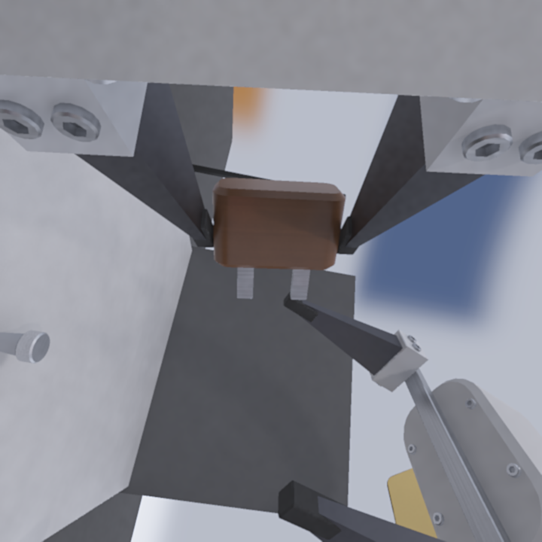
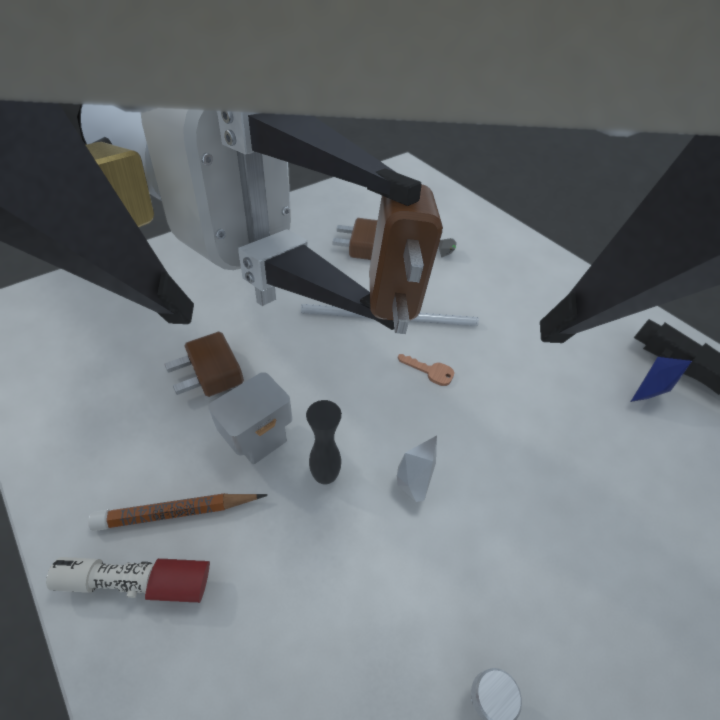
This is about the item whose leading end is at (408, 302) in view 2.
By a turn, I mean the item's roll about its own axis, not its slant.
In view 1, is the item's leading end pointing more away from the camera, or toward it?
away
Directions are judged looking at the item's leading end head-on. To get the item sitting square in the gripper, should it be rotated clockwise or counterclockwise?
counterclockwise
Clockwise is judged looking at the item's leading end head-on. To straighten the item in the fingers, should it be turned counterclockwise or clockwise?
counterclockwise
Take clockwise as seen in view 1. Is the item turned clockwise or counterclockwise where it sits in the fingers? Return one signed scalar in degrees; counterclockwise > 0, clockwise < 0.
5
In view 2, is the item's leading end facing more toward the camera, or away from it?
toward
